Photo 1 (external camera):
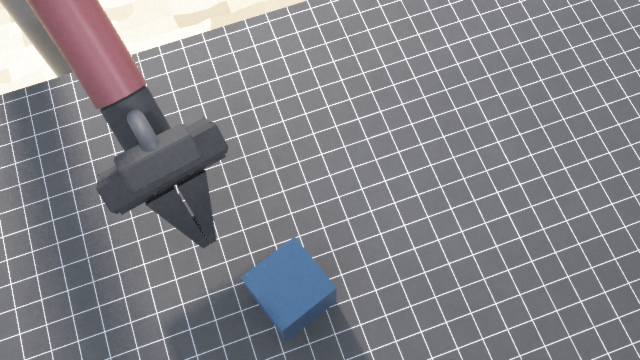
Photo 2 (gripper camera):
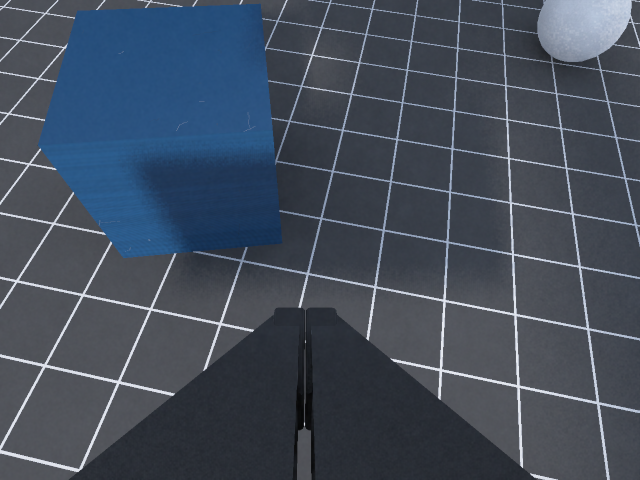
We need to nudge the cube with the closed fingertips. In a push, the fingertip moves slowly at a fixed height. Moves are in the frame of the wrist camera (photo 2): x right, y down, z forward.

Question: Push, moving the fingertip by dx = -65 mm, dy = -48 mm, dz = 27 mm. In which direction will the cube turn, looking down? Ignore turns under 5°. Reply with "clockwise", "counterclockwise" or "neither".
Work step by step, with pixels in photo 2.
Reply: The push goes from [305, 324] to [92, 147].
In photo 2, it goes mostly left.
The center of mass is at [188, 137]. Projected to the push's height, it's at [179, 108].
The push's line passes below the center of mass.
Pushing left, below the center of mass, turns it clockwise.
Answer: clockwise
